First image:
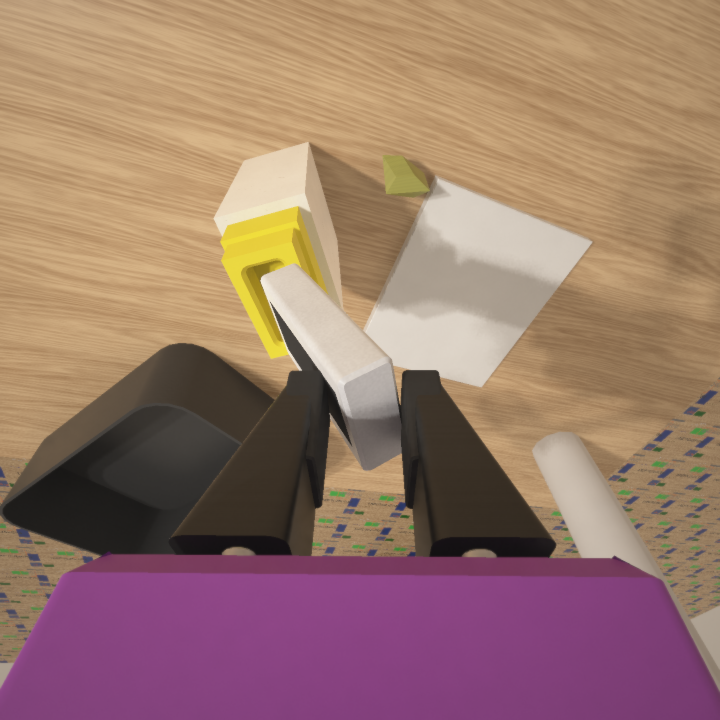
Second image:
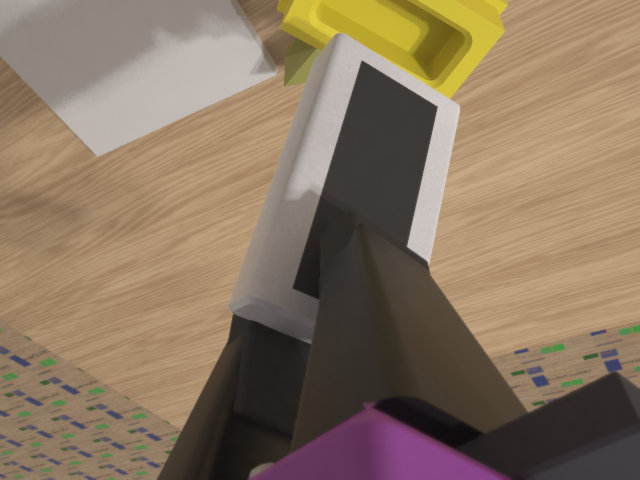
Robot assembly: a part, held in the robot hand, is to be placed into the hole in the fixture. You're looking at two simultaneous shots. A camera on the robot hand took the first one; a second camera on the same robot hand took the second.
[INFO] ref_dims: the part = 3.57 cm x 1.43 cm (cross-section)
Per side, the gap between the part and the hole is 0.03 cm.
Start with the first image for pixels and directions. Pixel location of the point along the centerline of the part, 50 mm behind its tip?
(352, 388)

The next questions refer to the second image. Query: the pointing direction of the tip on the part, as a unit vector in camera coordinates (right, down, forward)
[0.26, -0.88, 0.39]

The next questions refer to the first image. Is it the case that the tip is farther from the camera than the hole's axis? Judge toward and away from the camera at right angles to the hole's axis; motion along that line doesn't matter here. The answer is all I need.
No

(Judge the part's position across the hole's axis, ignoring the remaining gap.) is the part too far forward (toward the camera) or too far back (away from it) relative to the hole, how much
too far forward, 6.0 mm

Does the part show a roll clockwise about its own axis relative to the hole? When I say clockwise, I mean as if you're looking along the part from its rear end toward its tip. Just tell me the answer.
Yes

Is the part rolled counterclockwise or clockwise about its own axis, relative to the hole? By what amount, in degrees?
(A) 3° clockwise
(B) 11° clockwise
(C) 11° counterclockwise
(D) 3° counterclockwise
A

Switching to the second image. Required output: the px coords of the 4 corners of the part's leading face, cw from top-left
(341, 31), (458, 104), (427, 126), (317, 61)

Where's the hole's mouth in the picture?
(391, 29)

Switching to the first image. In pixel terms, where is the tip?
(292, 311)

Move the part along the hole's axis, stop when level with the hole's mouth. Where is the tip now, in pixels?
(294, 294)

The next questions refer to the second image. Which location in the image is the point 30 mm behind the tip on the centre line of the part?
(359, 187)

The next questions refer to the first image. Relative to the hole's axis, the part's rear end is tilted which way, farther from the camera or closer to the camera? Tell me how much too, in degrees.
Closer, 9°

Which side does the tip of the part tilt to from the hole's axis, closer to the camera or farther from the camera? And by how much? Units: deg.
Farther, 9°

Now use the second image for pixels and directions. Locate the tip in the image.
(388, 82)

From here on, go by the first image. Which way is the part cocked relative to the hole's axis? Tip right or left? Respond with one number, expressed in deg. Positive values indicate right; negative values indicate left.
-21

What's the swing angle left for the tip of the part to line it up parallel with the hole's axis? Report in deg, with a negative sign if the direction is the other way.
-21

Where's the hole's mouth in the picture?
(280, 306)

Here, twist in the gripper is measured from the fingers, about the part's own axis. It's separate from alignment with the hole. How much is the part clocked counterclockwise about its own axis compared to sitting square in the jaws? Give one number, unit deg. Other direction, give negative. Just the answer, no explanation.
+10

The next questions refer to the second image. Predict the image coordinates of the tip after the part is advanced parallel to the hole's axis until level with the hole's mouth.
(387, 59)
